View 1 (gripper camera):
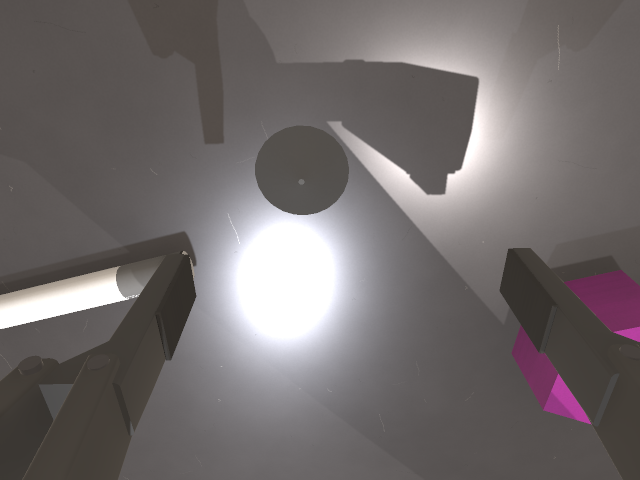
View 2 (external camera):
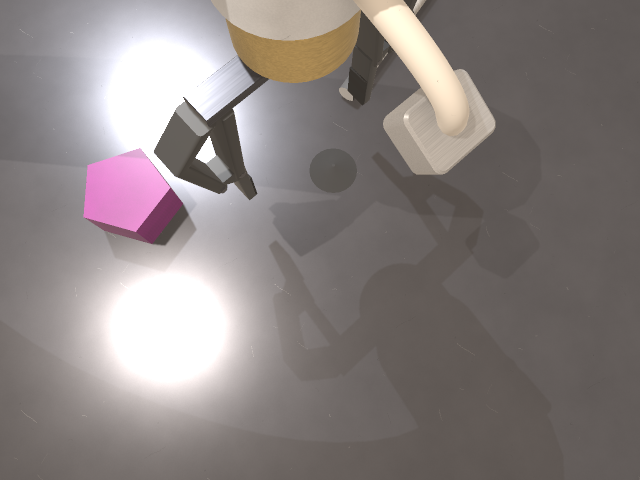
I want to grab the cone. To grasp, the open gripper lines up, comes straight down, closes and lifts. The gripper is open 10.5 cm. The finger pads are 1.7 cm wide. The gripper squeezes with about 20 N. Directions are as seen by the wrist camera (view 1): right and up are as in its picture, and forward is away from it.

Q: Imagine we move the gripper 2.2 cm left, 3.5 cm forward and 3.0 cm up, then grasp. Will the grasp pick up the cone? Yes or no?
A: No

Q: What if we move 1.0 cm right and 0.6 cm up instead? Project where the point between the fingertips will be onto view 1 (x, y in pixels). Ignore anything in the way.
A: (377, 255)
